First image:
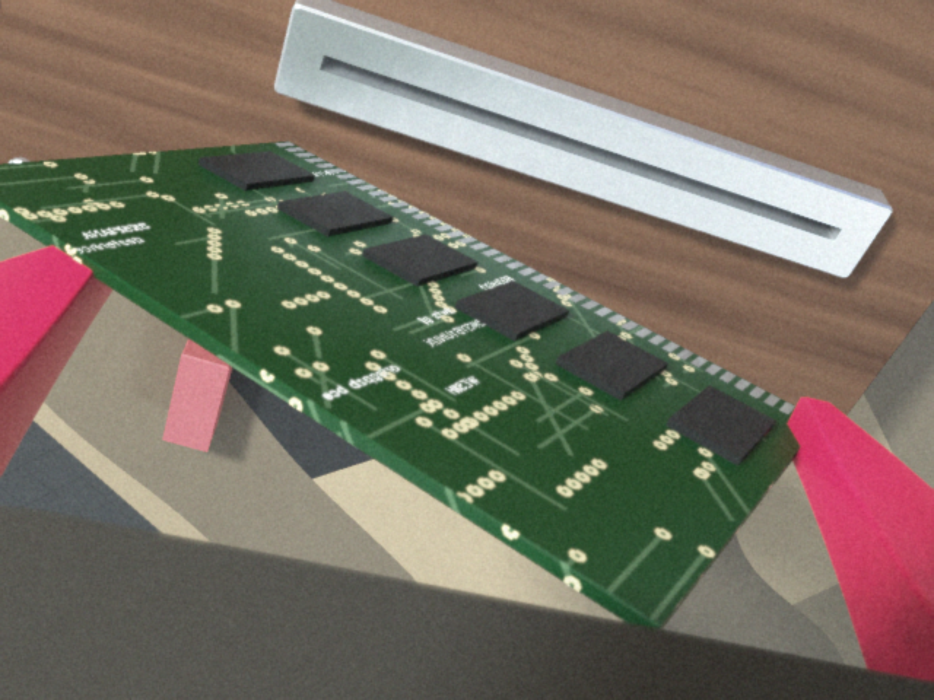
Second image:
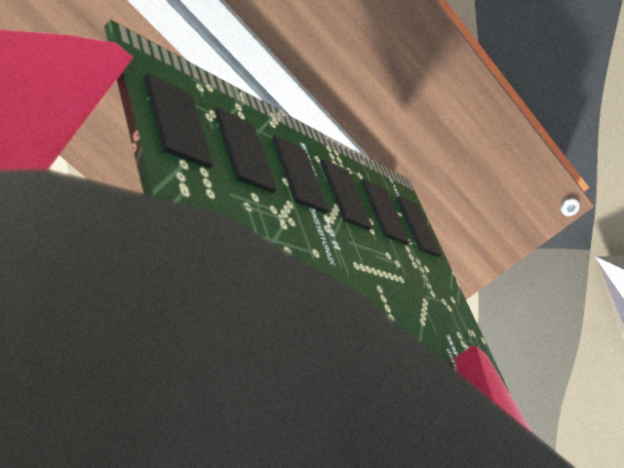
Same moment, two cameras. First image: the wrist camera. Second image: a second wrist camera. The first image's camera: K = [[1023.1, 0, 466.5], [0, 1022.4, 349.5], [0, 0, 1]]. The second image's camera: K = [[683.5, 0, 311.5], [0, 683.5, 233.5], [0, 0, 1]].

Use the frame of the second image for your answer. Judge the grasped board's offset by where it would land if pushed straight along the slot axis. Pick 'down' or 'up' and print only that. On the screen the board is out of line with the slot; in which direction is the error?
down
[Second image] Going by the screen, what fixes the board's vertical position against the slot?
Bring it higher
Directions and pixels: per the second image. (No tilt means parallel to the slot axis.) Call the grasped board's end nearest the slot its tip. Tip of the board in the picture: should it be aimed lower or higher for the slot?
lower
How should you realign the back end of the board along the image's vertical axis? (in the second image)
Tilt it up
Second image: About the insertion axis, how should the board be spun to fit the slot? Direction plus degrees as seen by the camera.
CW 4.5°
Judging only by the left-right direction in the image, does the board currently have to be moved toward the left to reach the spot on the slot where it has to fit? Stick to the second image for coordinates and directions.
Yes
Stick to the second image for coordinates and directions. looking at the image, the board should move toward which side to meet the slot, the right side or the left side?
the left side
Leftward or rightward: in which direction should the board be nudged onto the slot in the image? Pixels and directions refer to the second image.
Leftward
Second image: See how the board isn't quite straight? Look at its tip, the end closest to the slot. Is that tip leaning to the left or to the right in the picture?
Left
